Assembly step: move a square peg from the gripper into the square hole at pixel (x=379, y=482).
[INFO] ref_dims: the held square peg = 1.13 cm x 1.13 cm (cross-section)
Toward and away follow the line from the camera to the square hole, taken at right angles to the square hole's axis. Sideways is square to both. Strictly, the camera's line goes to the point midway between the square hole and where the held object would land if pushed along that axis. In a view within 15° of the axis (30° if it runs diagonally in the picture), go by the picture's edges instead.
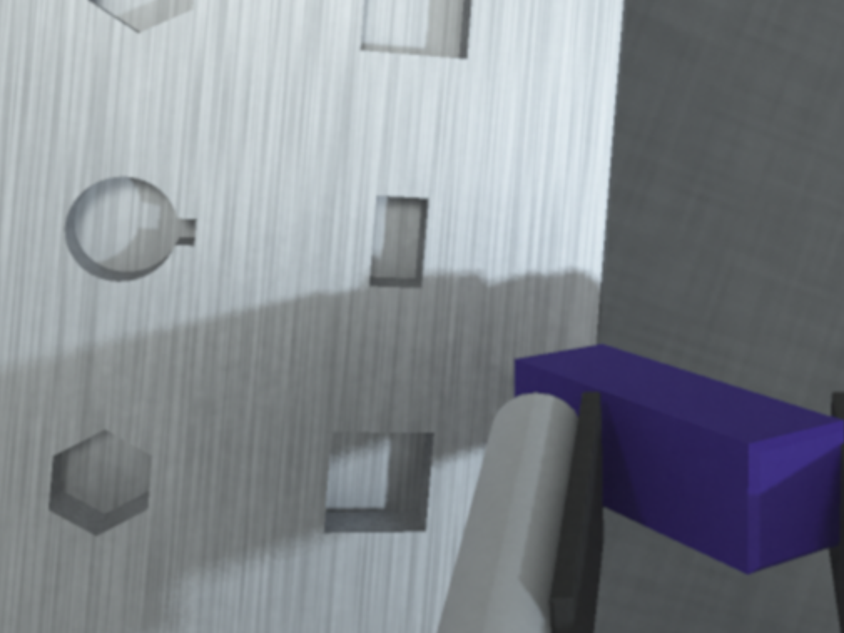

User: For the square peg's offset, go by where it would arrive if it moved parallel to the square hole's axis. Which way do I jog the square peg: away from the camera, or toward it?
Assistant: away
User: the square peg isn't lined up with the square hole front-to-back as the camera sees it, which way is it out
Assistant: forward, toward the camera
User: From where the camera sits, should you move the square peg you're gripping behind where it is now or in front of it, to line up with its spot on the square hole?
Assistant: Behind
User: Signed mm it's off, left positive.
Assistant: -21.0 mm
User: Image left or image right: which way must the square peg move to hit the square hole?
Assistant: Image left
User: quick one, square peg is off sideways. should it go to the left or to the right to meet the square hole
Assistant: to the left
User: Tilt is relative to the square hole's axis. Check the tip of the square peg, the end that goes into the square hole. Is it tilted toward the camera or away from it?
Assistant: Toward the camera
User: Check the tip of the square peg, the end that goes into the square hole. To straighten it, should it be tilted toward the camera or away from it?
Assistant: Away from it
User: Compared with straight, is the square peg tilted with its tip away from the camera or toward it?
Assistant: It's tilted with its tip toward the camera.
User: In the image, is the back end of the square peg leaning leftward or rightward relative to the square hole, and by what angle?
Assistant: Rightward, 19°
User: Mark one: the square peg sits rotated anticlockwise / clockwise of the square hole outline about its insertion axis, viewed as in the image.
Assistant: anticlockwise
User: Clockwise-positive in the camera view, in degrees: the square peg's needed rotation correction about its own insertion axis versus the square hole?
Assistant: 5°
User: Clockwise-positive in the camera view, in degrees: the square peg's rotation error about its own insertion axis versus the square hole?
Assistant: -5°
